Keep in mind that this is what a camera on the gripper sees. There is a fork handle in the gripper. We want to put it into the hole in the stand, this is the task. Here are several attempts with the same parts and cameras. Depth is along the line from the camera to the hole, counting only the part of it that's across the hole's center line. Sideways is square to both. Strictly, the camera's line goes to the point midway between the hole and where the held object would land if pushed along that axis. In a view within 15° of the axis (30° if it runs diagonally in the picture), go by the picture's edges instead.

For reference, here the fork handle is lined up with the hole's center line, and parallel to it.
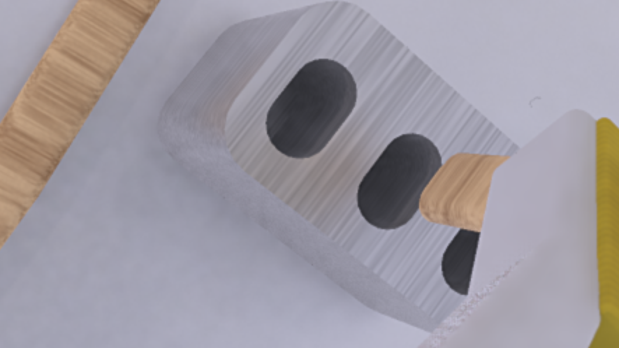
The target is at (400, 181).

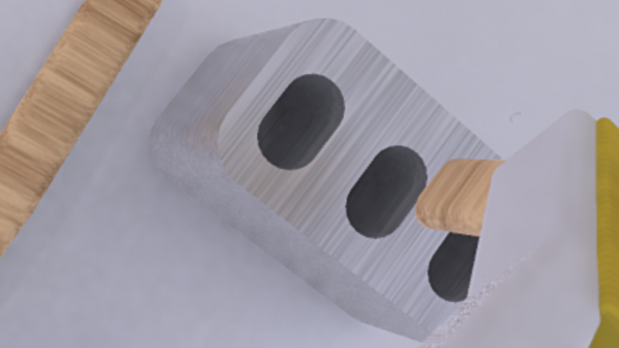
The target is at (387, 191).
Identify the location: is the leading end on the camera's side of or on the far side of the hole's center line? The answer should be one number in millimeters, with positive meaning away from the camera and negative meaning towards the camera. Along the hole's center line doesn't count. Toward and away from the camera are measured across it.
-2.0

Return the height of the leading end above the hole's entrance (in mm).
25.8

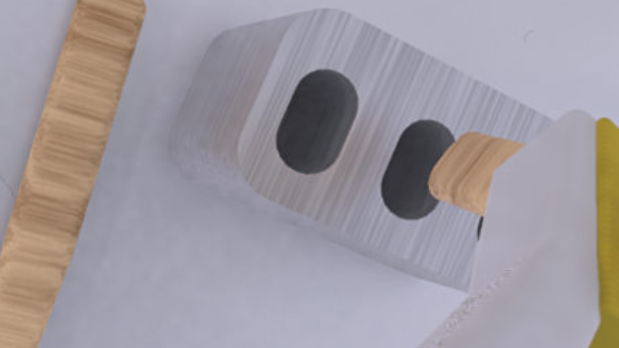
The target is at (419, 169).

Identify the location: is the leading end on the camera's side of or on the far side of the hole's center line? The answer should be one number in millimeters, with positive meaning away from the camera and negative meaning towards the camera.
-1.6

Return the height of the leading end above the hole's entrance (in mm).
16.7

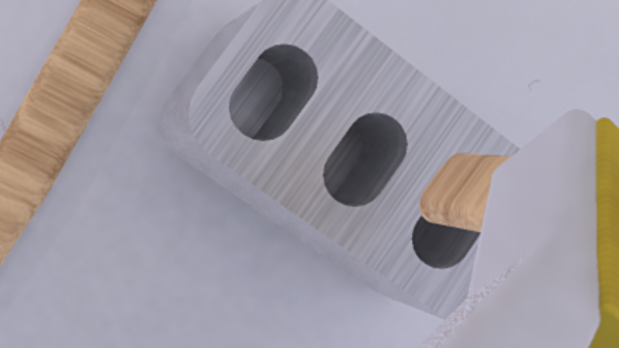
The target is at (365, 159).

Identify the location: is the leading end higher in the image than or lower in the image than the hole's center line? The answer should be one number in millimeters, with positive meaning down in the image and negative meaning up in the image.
4.3

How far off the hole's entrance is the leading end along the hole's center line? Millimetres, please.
Unclear when looking along the axis: probably 14 to 38 mm. A look from the side would help.

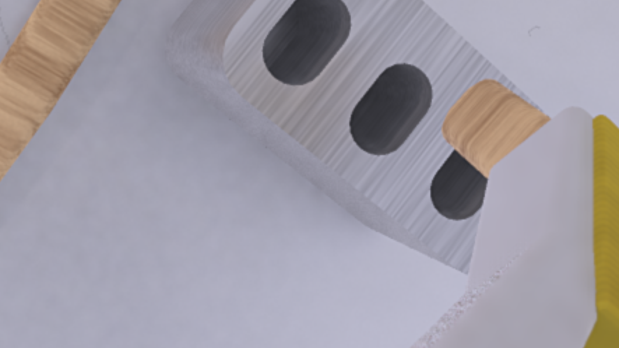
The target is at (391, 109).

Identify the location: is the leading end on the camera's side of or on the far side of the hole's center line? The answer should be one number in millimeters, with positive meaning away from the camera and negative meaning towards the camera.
1.7

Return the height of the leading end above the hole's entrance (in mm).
29.7

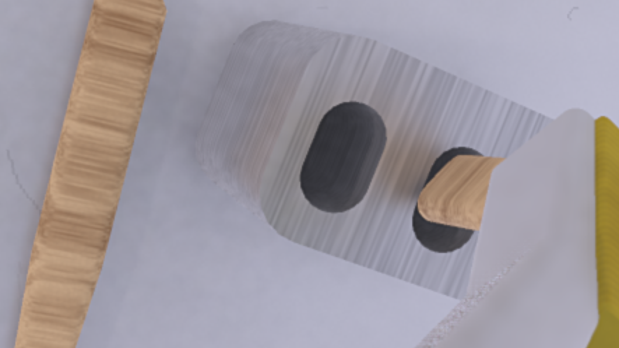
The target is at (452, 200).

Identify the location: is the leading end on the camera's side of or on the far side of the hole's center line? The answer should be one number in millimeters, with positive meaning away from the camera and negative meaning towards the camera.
-4.0

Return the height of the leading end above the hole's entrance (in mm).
2.1

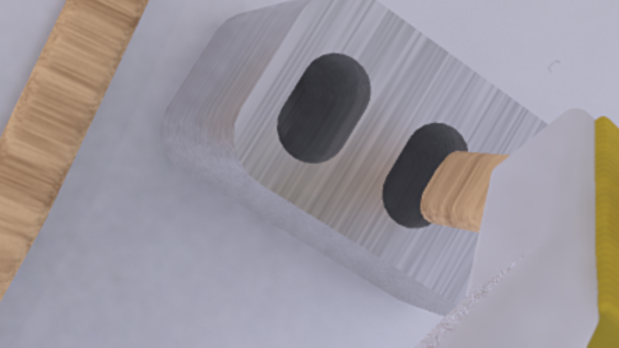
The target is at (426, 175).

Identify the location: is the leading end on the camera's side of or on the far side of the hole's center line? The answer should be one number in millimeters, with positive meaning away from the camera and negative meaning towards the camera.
2.0

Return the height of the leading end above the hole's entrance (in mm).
0.9

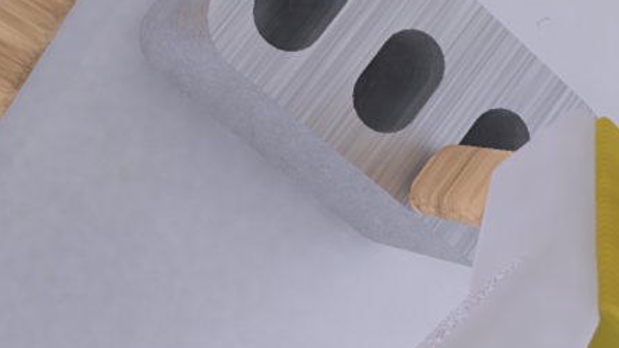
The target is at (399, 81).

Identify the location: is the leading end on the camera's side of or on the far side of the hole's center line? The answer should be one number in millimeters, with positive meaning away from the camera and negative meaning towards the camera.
4.7

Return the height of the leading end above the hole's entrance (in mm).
1.7
